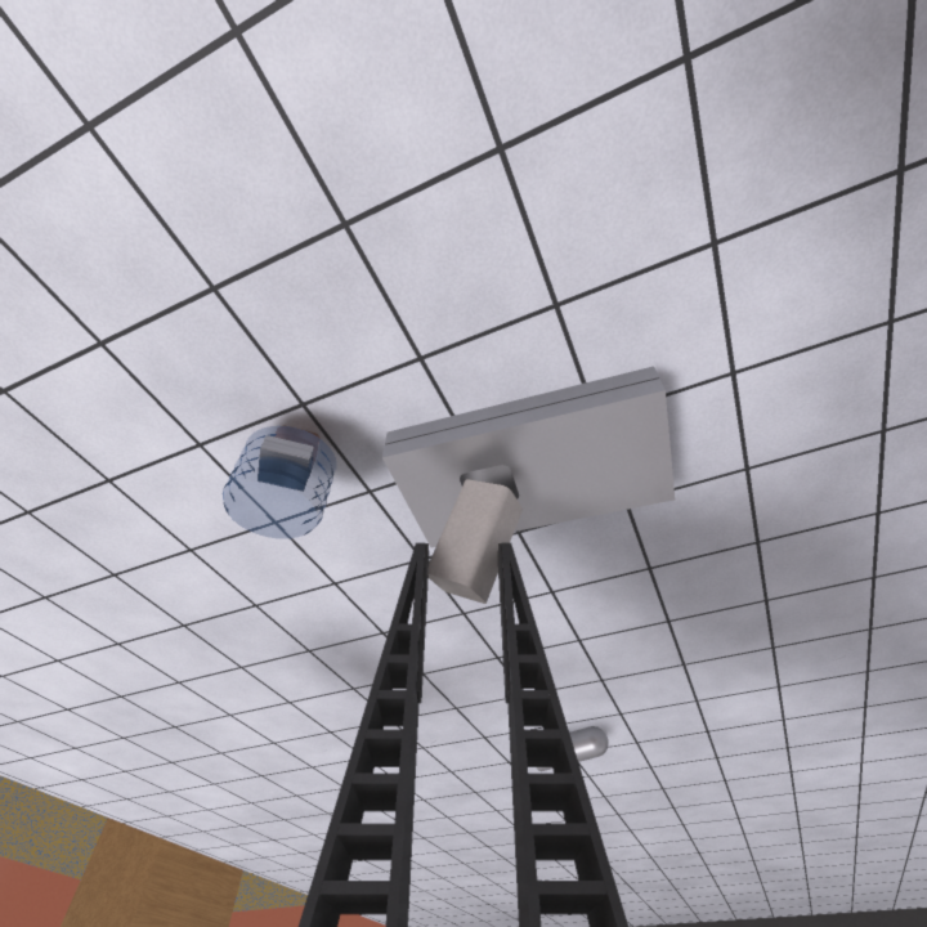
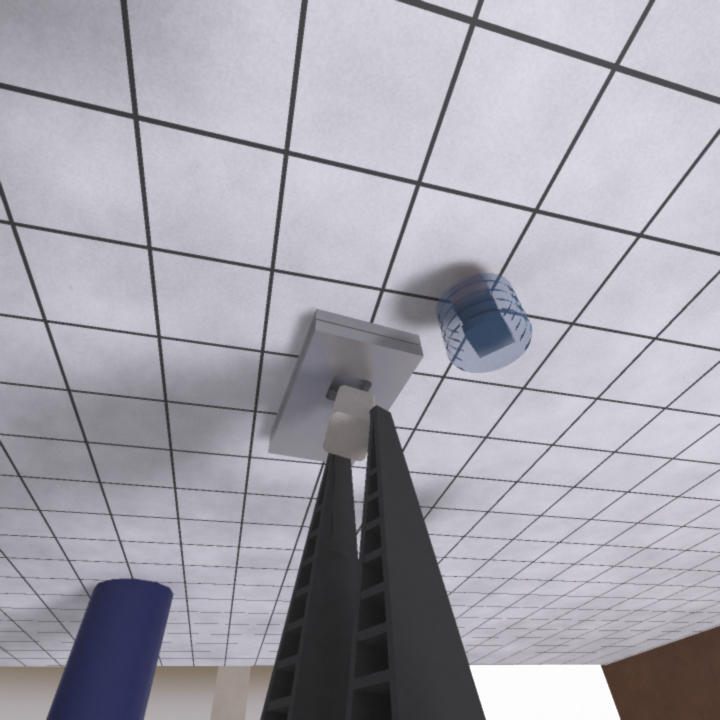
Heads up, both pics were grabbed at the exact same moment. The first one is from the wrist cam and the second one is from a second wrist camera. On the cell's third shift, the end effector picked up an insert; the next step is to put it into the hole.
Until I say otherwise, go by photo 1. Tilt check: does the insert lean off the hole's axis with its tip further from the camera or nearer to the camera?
nearer
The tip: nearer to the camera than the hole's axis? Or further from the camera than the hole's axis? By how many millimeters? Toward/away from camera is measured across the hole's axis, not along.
3 mm nearer
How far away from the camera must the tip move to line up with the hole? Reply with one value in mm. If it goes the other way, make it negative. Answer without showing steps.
3
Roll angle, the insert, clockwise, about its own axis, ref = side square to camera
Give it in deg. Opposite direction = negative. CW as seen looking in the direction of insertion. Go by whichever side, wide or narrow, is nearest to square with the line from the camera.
-30.8
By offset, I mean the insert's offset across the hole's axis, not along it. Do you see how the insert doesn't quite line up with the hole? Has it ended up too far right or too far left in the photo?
It's ended up too far right.
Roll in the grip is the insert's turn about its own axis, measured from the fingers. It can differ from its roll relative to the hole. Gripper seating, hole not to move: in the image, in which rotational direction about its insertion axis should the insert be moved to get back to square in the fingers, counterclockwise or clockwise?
Clockwise
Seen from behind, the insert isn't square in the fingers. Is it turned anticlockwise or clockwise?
anticlockwise
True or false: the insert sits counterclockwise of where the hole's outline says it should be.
True.
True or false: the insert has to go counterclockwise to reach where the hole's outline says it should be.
False.
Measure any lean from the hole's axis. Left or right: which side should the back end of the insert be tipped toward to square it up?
Right
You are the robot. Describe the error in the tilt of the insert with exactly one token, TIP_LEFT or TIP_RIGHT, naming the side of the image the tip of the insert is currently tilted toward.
TIP_RIGHT
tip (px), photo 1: x=494, y=495
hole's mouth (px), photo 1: x=489, y=487
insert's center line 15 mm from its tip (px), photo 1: x=474, y=542
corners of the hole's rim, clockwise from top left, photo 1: x=457, y=474, x=508, y=463, x=521, y=499, x=472, y=510
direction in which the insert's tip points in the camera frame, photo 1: [0.38, -0.84, 0.39]
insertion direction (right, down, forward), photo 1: [0.01, -0.66, 0.75]
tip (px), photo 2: x=353, y=406
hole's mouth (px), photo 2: x=348, y=390
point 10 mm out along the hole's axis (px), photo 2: x=349, y=410
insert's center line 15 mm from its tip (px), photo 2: x=351, y=421
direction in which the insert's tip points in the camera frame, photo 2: [0.03, -0.24, 0.97]
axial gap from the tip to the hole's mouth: 6 mm
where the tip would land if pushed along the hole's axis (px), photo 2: x=352, y=394
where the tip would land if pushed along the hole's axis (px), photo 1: x=493, y=480
